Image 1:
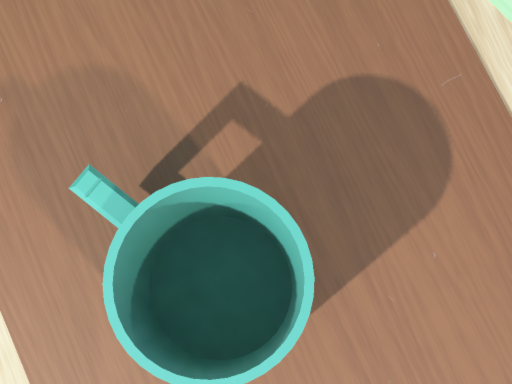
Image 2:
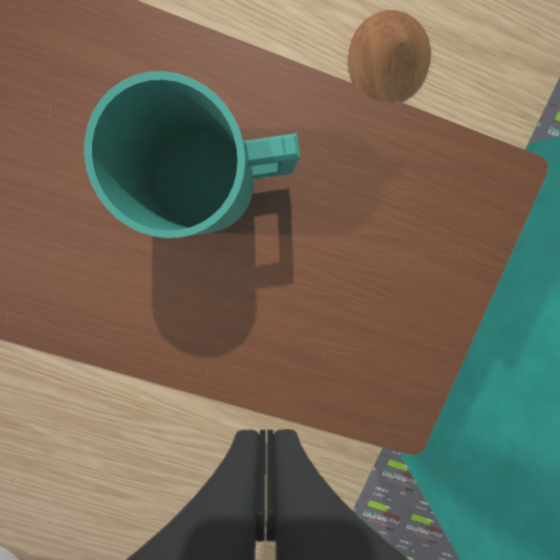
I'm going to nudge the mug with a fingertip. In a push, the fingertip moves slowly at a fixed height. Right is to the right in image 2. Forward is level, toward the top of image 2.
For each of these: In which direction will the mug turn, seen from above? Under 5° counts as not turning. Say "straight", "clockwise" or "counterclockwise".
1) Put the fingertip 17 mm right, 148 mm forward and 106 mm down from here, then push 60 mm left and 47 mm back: counterclockwise
